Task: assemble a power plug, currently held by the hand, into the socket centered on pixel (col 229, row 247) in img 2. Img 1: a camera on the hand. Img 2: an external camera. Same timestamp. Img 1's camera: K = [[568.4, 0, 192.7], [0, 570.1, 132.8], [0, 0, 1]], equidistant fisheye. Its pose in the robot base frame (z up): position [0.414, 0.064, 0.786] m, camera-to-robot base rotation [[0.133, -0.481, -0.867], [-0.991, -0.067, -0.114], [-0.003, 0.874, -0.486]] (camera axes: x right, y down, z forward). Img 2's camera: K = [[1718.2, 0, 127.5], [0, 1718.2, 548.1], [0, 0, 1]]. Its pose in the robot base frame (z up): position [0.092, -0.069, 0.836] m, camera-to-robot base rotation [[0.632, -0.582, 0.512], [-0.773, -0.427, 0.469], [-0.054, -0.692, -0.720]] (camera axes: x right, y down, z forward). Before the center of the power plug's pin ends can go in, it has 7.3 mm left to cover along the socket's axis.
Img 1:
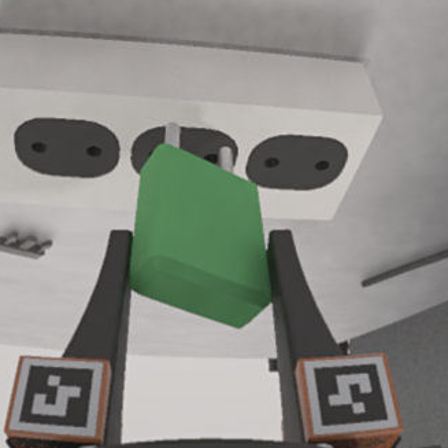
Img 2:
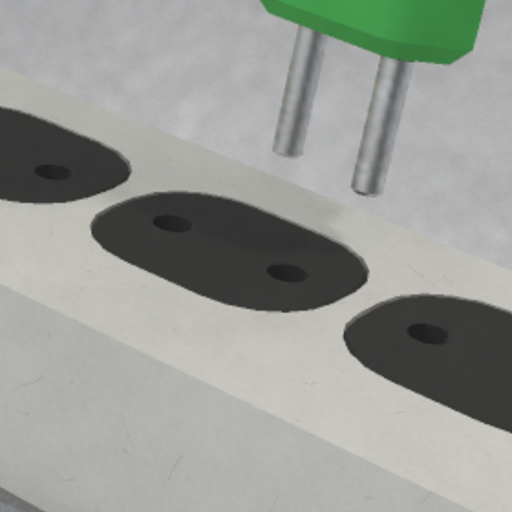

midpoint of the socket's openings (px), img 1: (184, 157)
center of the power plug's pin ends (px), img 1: (199, 139)
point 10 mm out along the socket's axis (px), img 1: (184, 179)
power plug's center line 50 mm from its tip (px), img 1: (201, 259)
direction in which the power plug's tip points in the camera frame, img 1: [0.00, -0.58, 0.81]
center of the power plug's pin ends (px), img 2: (324, 173)
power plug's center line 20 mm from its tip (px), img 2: (358, 23)
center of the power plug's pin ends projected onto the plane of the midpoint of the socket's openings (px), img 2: (315, 223)
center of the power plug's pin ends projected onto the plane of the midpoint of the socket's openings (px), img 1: (198, 123)

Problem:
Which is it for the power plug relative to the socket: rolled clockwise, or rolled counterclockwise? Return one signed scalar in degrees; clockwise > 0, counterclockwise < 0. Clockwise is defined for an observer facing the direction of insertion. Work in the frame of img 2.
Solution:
23

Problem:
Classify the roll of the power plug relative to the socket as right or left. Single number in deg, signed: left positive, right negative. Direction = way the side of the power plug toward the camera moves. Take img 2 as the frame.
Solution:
23

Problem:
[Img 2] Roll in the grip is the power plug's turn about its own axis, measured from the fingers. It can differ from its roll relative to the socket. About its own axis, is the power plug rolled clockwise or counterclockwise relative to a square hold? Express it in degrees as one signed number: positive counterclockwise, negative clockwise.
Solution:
-30

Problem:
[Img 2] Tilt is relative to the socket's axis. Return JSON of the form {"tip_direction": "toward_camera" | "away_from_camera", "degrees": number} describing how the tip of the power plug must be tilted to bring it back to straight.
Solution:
{"tip_direction": "away_from_camera", "degrees": 10}

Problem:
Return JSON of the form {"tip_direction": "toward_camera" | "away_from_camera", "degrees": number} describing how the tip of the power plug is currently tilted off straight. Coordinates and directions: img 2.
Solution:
{"tip_direction": "toward_camera", "degrees": 10}

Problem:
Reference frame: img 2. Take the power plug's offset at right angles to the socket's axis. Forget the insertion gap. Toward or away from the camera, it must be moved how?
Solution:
Toward the camera

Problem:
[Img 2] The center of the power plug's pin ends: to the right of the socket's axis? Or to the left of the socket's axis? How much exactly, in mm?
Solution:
right, 11 mm

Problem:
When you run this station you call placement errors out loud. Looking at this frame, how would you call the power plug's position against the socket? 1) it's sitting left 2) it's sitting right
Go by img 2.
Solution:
2

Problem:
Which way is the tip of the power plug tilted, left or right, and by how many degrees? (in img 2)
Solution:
Left, 2 degrees

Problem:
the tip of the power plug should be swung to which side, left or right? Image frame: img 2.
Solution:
right
